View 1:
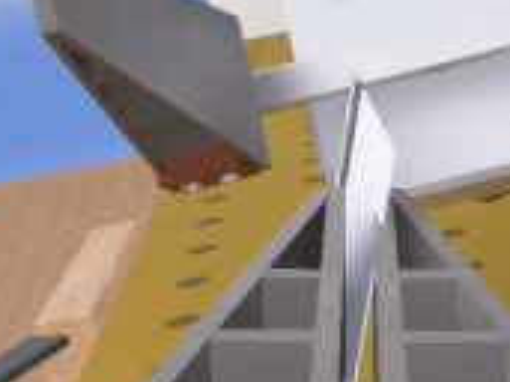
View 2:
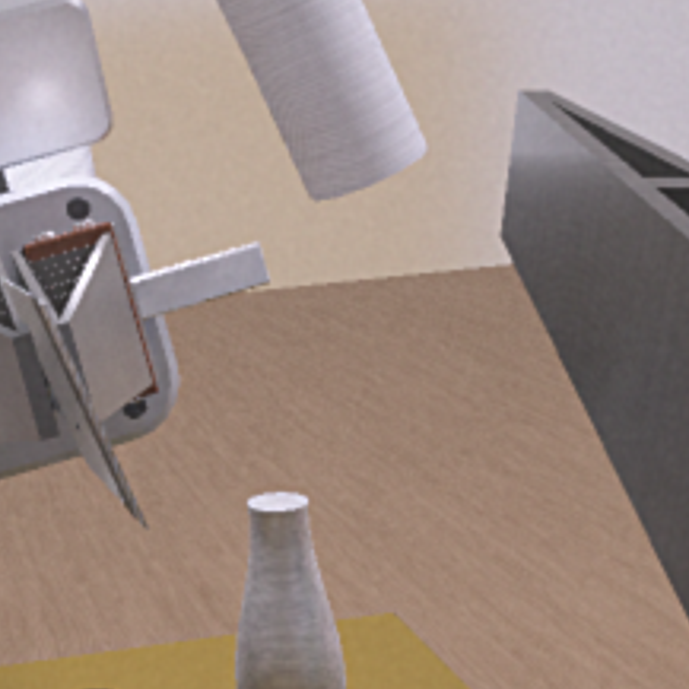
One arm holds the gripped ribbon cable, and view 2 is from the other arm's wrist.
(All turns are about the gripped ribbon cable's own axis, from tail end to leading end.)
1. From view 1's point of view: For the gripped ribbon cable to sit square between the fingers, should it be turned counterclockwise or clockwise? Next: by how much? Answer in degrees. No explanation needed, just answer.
9° counterclockwise
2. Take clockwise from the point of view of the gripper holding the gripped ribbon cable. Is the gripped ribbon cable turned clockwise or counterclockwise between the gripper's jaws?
clockwise
